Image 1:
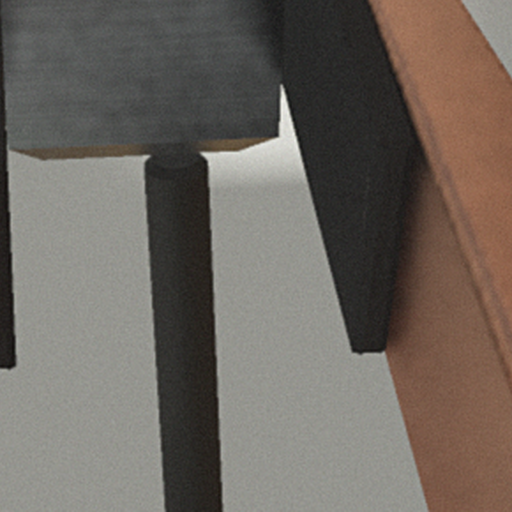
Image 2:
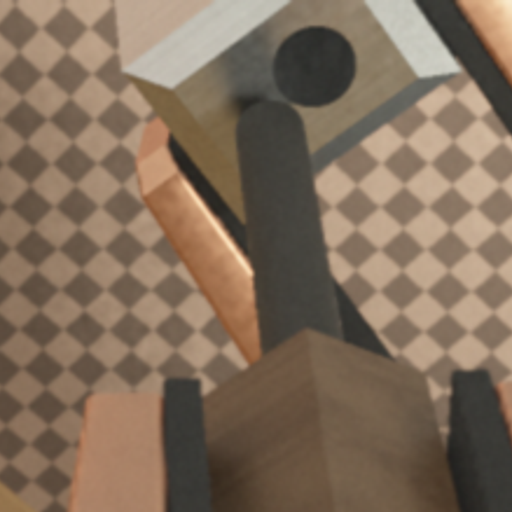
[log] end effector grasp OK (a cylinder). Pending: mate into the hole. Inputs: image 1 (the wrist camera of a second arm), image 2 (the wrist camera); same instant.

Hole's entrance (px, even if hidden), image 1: (111, 122)
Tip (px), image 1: (175, 156)
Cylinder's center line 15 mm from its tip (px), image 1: (185, 339)
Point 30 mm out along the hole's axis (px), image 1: (117, 469)
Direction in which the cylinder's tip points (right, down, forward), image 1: [-0.10, -0.89, -0.44]
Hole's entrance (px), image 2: (314, 67)
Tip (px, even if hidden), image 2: (269, 129)
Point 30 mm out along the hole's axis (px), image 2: (376, 266)
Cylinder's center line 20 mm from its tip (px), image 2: (291, 277)
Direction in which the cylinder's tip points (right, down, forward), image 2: [-0.02, -0.57, 0.82]
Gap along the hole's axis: 2.5 mm
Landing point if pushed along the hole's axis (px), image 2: (266, 115)
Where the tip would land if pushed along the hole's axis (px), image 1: (175, 124)
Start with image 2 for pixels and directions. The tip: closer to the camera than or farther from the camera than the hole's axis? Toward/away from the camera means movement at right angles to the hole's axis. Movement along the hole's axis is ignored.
Farther
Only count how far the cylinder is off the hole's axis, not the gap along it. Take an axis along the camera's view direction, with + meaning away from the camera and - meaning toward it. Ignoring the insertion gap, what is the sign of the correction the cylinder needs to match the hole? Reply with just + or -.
-
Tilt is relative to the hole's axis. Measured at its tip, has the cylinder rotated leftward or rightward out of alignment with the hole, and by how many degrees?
Rightward, 2.1°
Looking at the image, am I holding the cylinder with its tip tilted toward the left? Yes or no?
No
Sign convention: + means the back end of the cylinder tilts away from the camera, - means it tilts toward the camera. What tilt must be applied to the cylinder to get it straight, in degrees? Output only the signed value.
-2.0
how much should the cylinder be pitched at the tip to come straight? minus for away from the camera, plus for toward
-2.0°
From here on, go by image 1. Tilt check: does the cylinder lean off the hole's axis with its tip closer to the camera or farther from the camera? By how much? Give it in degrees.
0.9° farther
